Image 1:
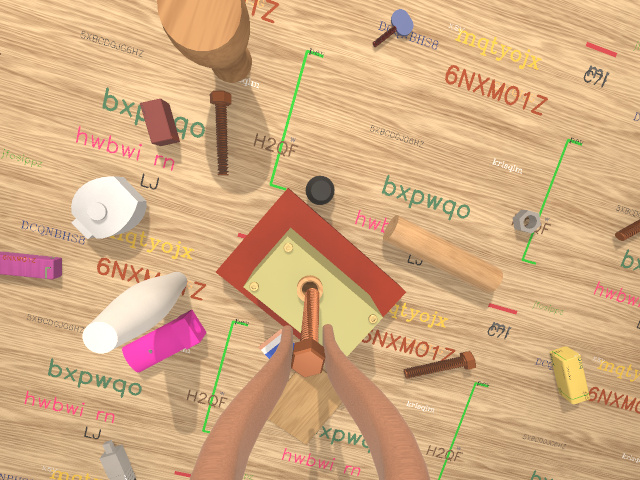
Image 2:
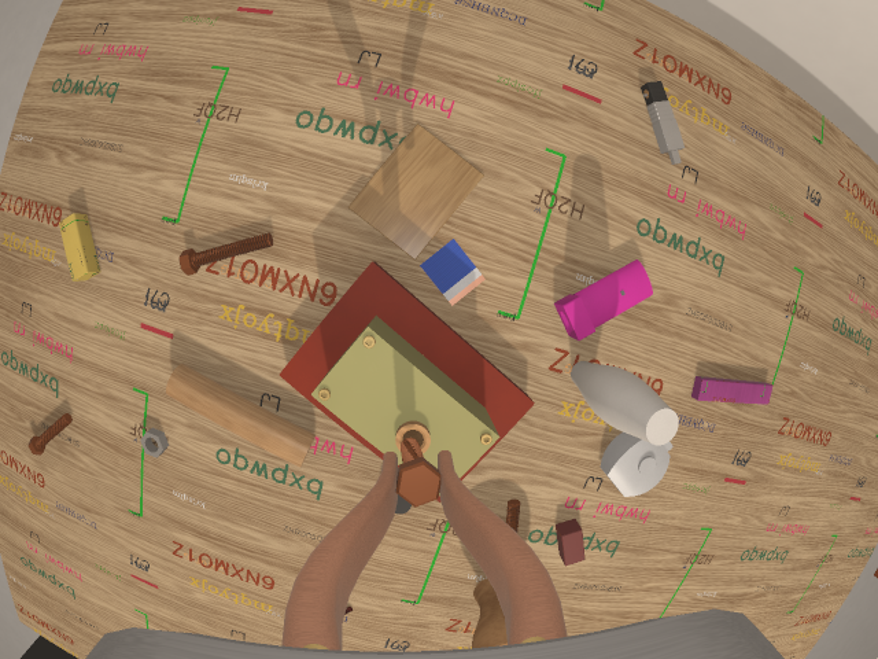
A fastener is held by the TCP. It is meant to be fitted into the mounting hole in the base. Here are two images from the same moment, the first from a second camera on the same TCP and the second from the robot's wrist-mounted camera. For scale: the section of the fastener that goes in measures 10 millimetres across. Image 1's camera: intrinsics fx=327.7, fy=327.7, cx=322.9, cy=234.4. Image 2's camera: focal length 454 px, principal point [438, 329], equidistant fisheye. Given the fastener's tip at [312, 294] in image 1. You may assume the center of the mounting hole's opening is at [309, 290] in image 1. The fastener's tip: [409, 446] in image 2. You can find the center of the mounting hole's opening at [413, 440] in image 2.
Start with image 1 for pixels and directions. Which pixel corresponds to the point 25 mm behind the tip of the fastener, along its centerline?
[311, 314]
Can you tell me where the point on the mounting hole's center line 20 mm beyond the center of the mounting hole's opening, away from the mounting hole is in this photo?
[310, 299]
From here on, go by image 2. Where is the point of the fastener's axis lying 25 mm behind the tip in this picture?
[412, 458]
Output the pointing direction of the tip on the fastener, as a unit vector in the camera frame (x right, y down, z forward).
[-0.11, 0.05, 0.99]
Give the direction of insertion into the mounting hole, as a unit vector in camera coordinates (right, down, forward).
[-0.06, -0.14, 0.99]
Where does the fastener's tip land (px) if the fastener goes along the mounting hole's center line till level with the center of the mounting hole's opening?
[410, 440]
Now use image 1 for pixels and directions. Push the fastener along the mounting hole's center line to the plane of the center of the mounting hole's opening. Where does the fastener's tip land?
[312, 290]
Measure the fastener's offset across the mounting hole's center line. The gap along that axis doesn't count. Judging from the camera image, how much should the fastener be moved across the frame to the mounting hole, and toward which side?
1.6 mm toward the left
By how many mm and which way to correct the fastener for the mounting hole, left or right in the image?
1.6 mm left
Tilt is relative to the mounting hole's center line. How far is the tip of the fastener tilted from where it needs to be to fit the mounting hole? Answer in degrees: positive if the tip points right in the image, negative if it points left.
+4°
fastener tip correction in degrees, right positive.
-4
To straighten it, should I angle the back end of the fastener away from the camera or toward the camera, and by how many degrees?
Toward the camera, 11 degrees
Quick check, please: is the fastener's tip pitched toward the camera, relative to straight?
Yes
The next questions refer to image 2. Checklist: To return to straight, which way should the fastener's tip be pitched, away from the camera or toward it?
The tip should be pitched 11° toward the camera.
